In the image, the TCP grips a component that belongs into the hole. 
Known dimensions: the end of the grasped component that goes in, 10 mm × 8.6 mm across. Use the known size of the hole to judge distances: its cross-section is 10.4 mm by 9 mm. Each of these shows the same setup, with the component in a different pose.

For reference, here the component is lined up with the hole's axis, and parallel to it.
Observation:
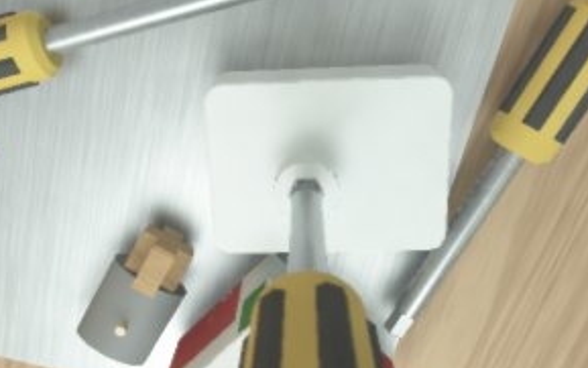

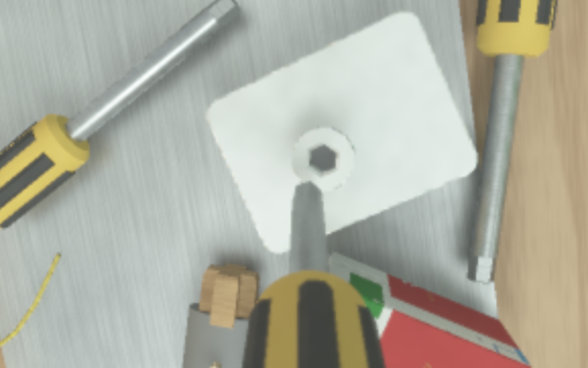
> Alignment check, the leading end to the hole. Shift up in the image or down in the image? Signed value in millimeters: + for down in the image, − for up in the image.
-10.9
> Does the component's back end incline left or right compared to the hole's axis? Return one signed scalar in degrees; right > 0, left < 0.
5
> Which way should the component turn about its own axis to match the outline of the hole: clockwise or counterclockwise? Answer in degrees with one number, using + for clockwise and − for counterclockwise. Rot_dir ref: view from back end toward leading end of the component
-6
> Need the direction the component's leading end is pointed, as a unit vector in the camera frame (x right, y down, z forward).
[0.08, -0.34, 0.94]

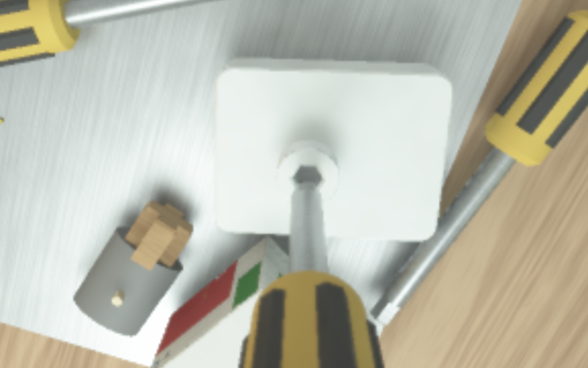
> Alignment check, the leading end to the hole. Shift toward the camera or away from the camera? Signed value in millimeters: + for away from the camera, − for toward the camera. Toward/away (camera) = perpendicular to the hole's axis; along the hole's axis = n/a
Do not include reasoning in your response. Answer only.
-1.9
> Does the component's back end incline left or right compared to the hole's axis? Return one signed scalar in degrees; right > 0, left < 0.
0
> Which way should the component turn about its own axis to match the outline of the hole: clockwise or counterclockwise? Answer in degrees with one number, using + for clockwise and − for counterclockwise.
4
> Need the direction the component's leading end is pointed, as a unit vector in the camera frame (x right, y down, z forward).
[0.08, -0.34, 0.94]

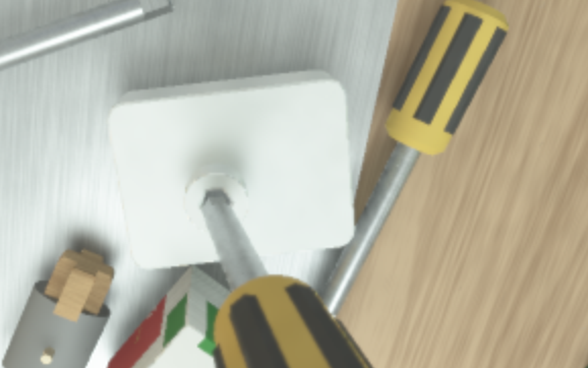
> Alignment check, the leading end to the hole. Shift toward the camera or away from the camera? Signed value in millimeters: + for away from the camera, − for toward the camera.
0.0
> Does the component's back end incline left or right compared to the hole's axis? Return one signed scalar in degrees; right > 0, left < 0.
8
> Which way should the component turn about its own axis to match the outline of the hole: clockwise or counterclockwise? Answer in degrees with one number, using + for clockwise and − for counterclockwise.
-5
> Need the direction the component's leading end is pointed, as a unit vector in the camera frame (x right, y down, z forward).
[-0.18, -0.30, 0.94]

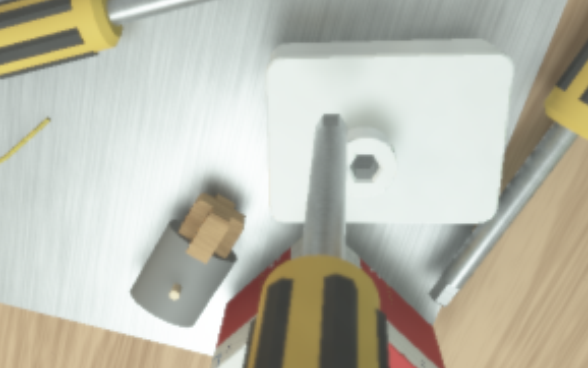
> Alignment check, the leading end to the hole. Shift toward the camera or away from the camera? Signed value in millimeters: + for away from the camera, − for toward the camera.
19.9
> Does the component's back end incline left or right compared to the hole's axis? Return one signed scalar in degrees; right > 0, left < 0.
-4
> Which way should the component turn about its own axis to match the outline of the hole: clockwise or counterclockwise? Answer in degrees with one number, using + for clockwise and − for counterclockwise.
1
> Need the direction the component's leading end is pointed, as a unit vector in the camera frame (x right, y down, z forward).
[0.13, -0.53, 0.84]

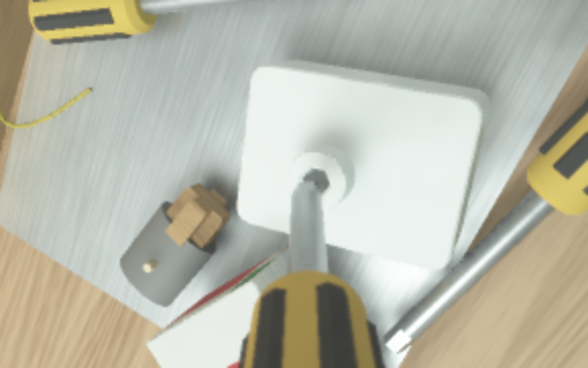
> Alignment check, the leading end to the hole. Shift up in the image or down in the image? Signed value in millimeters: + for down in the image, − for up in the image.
-1.0
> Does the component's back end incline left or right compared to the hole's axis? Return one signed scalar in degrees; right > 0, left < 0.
20
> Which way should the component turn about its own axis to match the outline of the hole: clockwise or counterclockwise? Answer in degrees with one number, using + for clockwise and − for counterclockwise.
8
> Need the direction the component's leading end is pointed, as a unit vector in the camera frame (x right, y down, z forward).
[0.08, -0.34, 0.94]

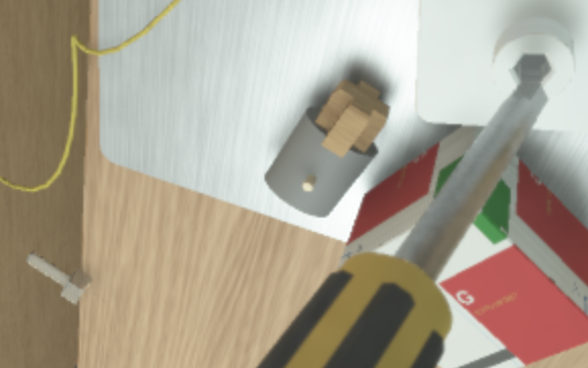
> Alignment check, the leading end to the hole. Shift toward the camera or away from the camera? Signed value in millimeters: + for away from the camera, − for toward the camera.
-2.0
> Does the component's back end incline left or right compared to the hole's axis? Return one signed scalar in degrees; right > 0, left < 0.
-16
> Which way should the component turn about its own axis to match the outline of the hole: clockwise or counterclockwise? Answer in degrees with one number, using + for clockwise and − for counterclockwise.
0
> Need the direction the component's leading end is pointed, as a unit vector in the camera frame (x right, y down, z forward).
[0.56, -0.57, 0.60]

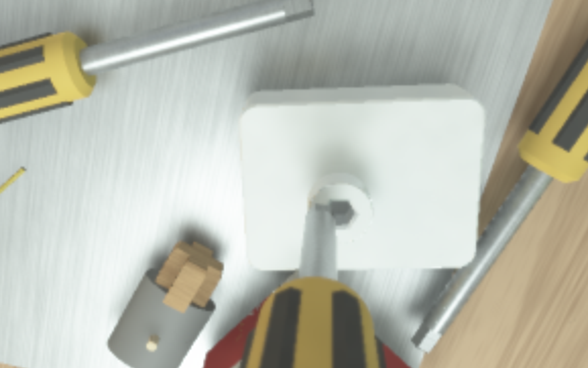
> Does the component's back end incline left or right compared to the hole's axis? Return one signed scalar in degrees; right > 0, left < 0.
-2
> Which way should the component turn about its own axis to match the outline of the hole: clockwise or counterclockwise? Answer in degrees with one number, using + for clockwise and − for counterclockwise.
-11
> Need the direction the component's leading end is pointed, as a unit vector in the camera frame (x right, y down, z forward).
[0.12, -0.27, 0.95]
